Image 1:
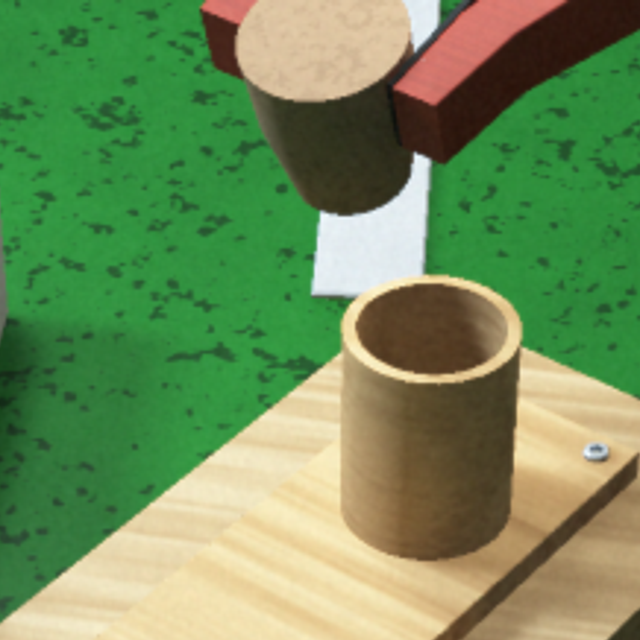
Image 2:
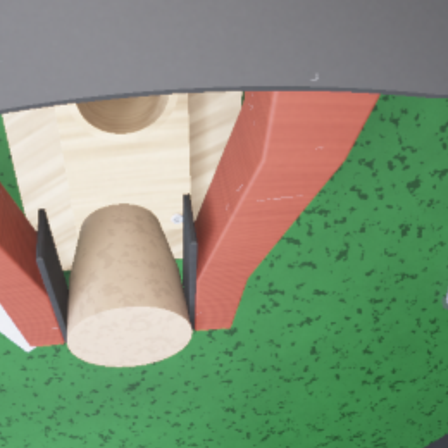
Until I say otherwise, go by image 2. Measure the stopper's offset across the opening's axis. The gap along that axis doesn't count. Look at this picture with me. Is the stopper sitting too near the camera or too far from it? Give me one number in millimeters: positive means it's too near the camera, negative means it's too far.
-18 mm

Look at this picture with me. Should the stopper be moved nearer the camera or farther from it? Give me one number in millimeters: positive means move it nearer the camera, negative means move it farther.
+18 mm

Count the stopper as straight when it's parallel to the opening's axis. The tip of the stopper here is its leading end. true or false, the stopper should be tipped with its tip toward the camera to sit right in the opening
false

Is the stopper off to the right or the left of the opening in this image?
The left
